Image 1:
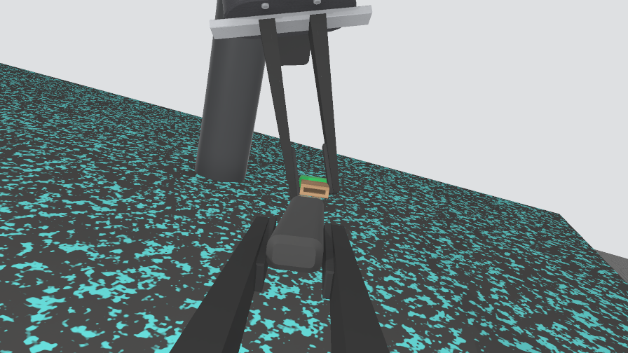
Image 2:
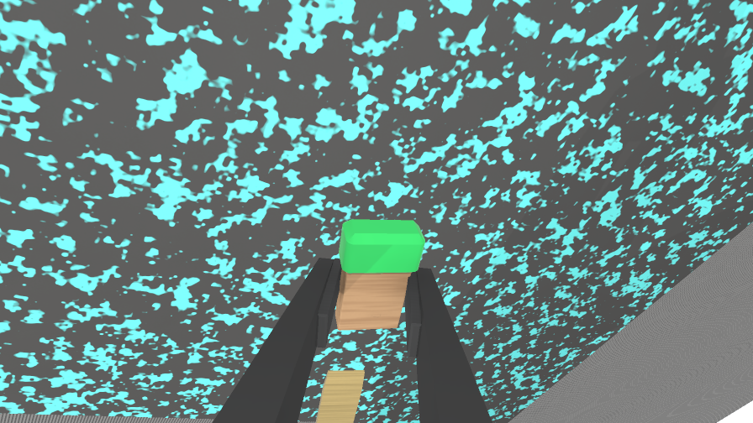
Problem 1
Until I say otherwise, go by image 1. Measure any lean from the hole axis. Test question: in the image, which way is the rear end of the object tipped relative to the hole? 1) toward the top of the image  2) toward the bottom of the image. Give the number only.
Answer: 1
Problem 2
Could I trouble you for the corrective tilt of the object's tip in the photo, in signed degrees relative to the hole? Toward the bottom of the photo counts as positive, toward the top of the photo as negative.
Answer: -2°
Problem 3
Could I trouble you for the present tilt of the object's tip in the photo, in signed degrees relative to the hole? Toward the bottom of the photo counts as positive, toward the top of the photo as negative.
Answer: +2°
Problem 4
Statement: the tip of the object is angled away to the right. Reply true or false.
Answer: true
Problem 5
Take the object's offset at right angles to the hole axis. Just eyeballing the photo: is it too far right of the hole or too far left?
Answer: It's too far left.
